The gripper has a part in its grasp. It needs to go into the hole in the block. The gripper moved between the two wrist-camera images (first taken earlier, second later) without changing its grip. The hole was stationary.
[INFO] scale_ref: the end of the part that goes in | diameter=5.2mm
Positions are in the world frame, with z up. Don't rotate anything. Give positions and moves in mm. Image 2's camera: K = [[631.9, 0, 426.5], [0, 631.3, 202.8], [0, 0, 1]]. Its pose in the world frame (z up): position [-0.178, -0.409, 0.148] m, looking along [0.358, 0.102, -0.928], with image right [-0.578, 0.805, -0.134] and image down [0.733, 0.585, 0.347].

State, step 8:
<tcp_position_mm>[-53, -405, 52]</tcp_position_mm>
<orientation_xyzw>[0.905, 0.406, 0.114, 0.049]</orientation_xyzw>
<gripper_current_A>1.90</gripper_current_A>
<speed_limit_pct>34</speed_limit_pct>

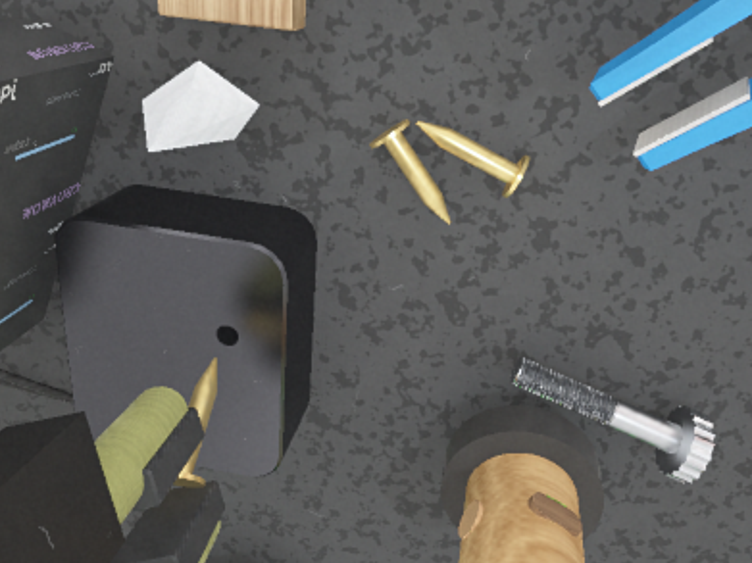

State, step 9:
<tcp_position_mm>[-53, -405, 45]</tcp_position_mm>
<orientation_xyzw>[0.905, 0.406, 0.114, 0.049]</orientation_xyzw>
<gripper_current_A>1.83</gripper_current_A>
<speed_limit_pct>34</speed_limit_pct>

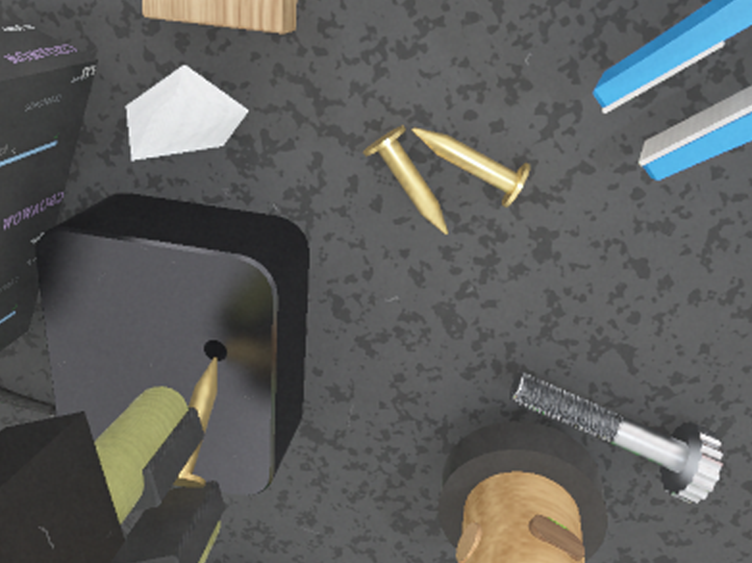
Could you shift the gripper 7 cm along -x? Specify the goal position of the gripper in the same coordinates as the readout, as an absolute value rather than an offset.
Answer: [-123, -405, 45]

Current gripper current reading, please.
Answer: 1.83 A
